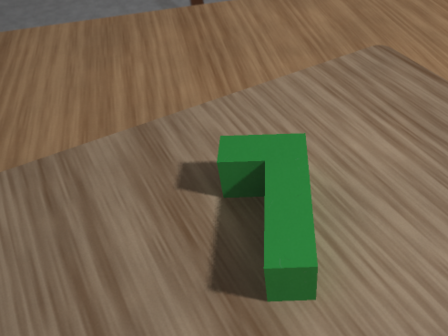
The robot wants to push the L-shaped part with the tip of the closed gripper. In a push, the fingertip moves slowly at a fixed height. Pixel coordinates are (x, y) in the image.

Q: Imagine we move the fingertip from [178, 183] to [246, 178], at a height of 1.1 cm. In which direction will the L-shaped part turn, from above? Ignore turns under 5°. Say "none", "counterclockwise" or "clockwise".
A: clockwise
